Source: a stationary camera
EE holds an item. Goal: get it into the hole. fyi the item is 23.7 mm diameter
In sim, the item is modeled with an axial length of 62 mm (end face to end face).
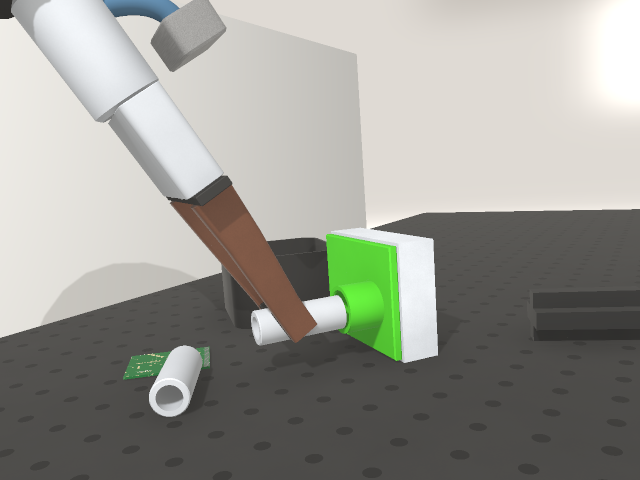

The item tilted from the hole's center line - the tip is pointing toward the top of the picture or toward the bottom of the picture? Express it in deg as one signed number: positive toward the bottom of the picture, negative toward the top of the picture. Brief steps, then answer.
Tip at (339, 311)
50 mm back along its center line: (272, 325)
If it were straight, that would be at (272, 323)
The difference has a component of 1.2 px toward the bottom of the picture
At about 1.49 px/mm, that's 1.2 / 1.49 = 0.8 mm
Its tail end leans asin(0.8 / 50) = 1° that way, so its tip points toward the top of the picture
So: -1
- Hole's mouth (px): (340, 309)
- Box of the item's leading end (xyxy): [332, 295, 346, 328]
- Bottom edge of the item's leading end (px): (342, 328)
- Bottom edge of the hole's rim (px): (343, 328)
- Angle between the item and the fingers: 60°
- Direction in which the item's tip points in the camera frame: [0.92, -0.13, 0.37]

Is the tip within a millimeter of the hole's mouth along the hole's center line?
Yes
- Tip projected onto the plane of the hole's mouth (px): (340, 311)
